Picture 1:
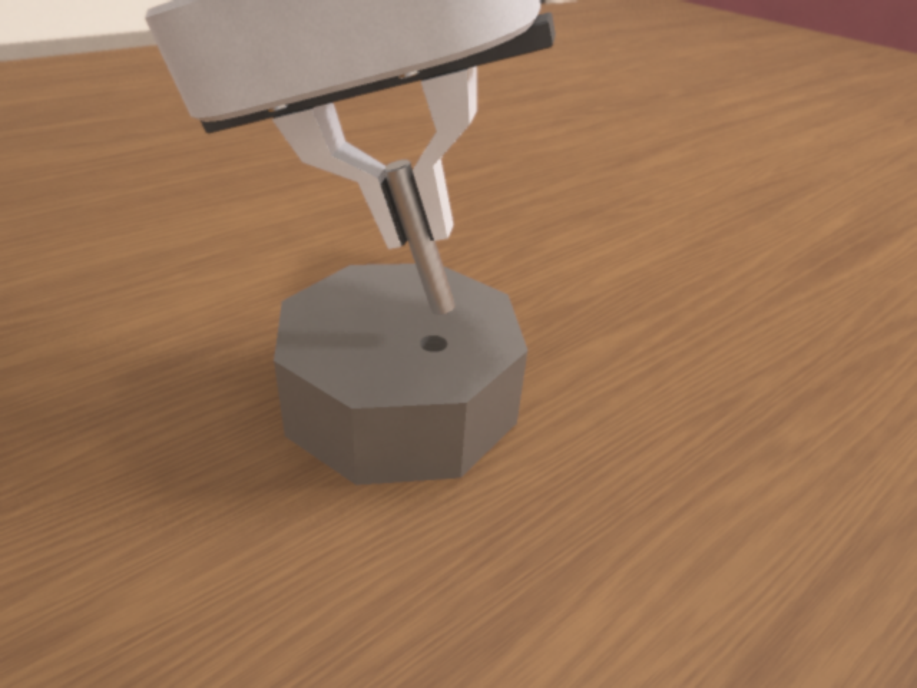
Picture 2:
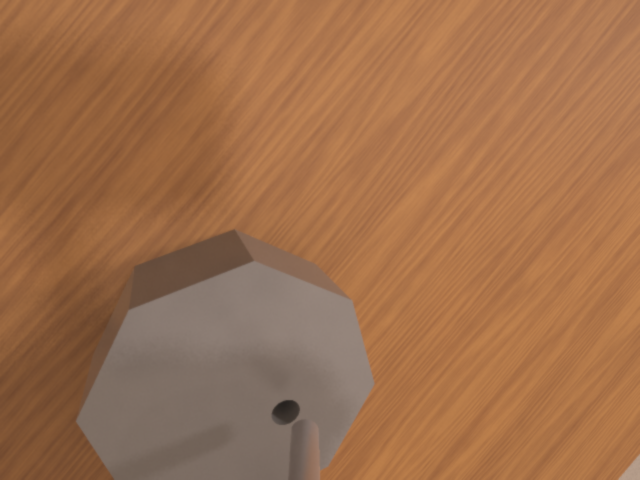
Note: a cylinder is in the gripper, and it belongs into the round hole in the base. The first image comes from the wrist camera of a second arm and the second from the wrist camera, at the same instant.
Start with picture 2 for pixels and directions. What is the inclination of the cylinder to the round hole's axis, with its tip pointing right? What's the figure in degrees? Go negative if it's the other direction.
17
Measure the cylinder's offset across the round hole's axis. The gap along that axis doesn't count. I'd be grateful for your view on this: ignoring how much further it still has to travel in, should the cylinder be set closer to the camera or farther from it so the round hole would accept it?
farther
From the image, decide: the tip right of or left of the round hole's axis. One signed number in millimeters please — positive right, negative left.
3
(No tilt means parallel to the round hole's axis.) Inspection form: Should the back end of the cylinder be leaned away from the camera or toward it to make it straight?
The back end should be leaned 8° away from the camera.
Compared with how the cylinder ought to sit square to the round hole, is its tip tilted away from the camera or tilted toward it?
Away from the camera
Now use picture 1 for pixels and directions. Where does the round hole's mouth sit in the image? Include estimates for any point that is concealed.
[433, 343]
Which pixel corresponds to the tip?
[443, 309]
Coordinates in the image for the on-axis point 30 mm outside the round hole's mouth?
[436, 263]
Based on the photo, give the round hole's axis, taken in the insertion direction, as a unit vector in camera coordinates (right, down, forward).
[-0.05, 0.80, 0.60]
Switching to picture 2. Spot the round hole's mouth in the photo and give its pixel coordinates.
[285, 412]
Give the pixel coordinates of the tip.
[304, 429]
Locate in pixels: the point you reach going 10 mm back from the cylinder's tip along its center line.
[304, 456]
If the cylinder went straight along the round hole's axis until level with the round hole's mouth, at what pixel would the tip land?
[292, 403]
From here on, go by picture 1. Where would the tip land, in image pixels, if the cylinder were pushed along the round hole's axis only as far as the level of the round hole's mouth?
[442, 339]
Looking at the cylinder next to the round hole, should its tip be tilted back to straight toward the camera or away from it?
Its tip should be tilted back away from the camera.
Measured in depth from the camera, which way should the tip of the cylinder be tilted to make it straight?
Away from the camera
